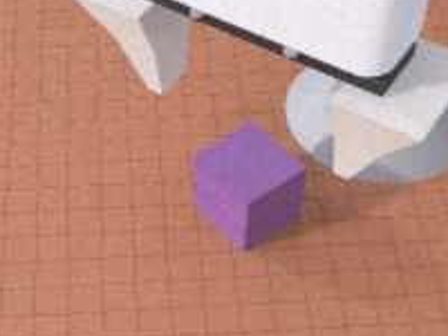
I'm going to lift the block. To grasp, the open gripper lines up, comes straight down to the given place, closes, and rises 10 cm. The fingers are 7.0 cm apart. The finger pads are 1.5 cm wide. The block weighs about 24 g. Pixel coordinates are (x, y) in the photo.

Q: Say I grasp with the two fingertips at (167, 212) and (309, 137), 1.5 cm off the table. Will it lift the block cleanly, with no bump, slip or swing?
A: Yes.
